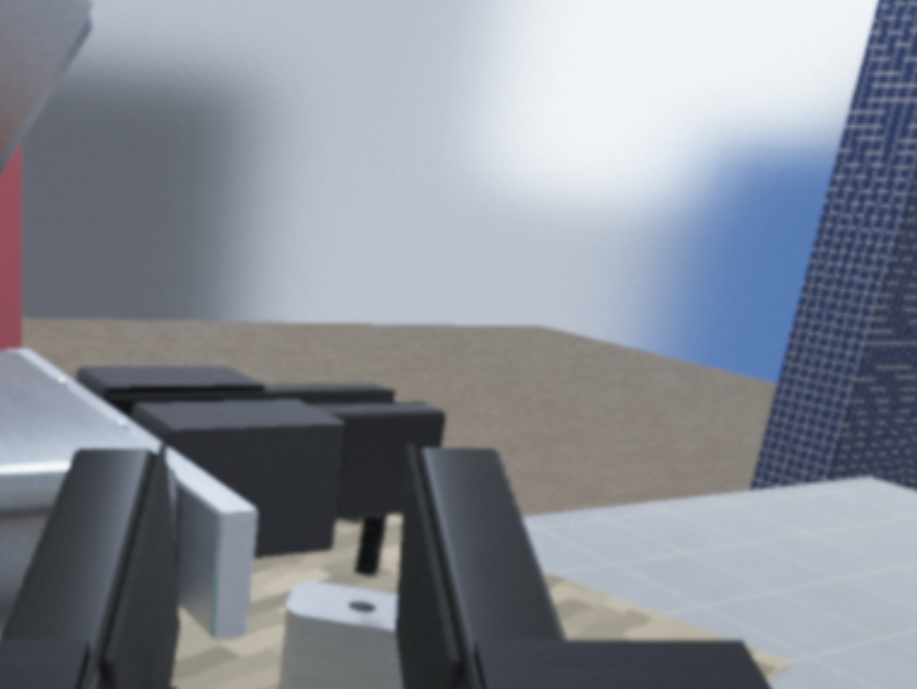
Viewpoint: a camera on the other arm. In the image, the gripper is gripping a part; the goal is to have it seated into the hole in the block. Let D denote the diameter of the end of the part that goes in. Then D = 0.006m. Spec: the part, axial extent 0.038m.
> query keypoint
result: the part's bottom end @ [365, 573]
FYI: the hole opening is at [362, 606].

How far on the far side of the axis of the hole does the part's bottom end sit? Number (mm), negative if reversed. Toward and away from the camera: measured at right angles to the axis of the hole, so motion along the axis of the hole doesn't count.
0
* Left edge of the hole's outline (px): [347, 604]
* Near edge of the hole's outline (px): [361, 612]
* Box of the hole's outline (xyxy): [347, 600, 376, 612]
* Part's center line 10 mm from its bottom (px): [373, 530]
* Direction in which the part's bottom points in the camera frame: [-0.15, 0.96, 0.24]
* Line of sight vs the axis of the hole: 67 deg
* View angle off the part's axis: 75 deg
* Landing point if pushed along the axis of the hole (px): [361, 607]
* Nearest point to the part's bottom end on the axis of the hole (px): [366, 572]
